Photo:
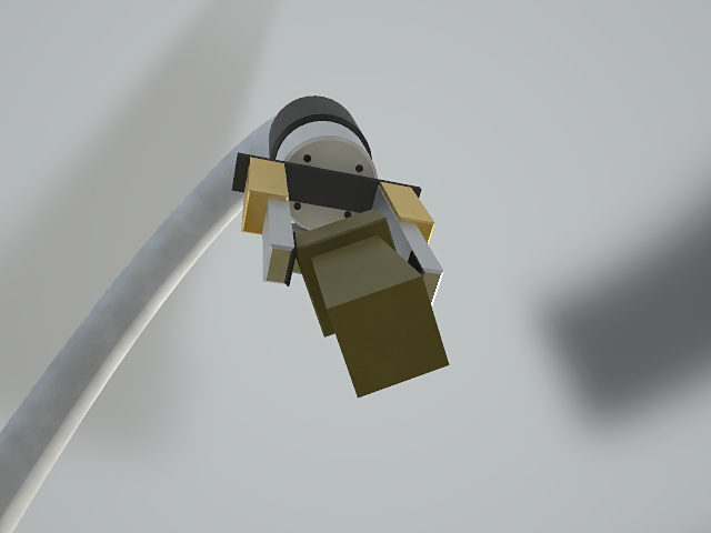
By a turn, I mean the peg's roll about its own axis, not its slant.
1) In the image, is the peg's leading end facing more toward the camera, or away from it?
toward

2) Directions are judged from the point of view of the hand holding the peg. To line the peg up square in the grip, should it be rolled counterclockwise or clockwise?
counterclockwise

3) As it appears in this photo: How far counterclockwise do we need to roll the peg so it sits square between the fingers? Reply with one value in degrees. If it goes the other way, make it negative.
-29.0

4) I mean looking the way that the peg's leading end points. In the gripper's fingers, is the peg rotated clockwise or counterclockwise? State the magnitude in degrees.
clockwise, 29.0 deg
